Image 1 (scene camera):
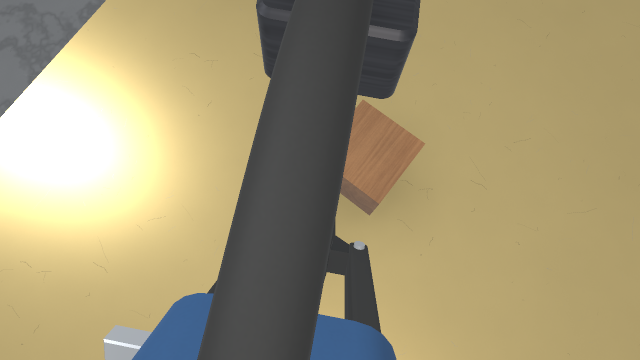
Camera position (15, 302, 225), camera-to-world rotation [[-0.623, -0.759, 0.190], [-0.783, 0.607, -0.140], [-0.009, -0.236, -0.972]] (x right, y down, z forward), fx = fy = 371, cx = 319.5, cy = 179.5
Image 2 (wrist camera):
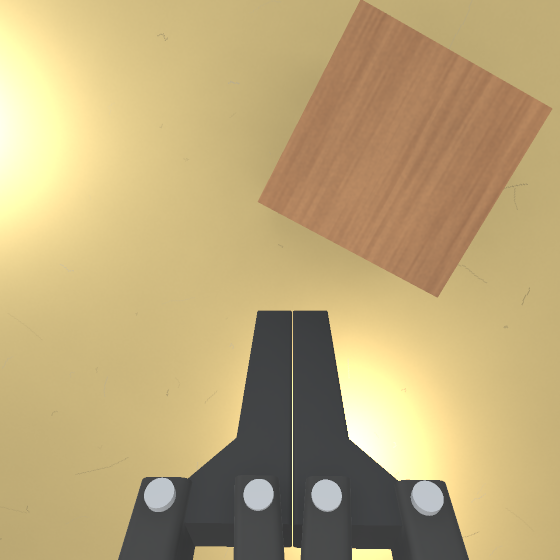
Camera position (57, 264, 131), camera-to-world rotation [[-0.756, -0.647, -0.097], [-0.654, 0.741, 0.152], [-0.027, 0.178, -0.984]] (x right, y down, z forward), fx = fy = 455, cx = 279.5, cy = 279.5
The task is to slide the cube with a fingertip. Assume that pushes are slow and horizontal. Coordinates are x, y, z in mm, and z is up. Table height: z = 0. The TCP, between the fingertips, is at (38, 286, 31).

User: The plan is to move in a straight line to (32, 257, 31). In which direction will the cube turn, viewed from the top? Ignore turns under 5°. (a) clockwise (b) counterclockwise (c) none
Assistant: b

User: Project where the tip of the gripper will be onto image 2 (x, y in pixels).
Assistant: (401, 247)

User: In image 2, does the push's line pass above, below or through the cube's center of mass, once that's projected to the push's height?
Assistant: Below it

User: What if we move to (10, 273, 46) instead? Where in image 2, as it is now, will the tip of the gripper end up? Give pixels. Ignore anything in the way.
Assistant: (443, 390)

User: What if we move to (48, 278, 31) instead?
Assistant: (285, 271)
